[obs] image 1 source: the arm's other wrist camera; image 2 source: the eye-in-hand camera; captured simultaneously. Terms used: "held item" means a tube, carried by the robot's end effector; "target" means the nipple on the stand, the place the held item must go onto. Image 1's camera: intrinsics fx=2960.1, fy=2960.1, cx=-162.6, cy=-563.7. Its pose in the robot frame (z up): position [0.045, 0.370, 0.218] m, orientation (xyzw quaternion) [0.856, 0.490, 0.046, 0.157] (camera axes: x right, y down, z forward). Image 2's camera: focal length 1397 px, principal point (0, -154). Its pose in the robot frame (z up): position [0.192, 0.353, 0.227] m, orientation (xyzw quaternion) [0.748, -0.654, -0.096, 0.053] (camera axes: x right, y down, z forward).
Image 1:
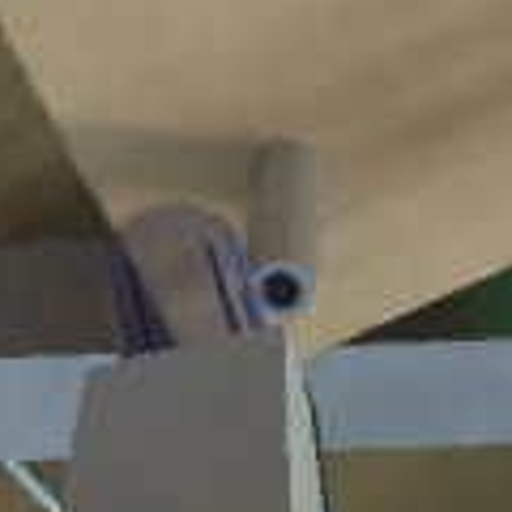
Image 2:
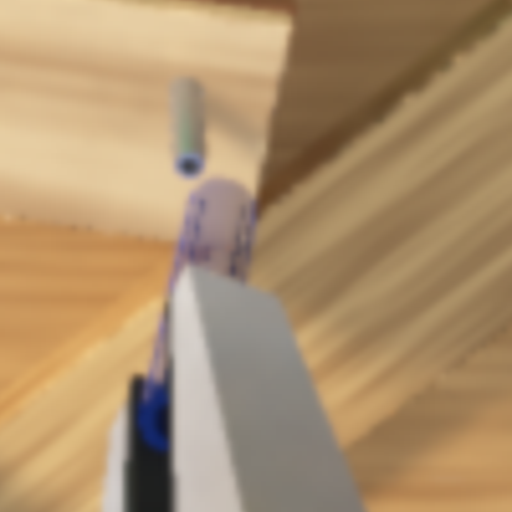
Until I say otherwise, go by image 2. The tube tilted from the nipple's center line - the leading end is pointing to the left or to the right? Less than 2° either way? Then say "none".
Right

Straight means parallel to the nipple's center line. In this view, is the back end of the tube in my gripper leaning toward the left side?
Yes

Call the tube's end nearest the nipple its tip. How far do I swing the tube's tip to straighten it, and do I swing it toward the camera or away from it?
6.3°, toward the camera

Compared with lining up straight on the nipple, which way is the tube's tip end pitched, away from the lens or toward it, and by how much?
Away from the lens, 6.3°

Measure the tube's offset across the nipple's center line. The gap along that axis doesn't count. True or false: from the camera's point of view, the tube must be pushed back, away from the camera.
False

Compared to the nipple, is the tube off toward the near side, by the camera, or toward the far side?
Toward the far side, 5 mm.
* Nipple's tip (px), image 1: (280, 290)
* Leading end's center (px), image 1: (172, 267)
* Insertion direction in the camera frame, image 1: [0.17, -0.16, 0.97]
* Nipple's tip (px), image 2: (189, 166)
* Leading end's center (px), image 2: (222, 206)
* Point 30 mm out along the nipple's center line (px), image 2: (199, 367)
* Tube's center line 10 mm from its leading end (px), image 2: (213, 257)
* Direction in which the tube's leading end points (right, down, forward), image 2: [0.24, -0.28, 0.93]
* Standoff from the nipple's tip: 1 mm
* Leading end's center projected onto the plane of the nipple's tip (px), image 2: (222, 201)
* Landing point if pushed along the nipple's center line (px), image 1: (173, 260)

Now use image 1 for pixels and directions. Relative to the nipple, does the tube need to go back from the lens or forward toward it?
Back from the lens, 1 mm.

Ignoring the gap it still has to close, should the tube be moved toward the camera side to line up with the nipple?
No
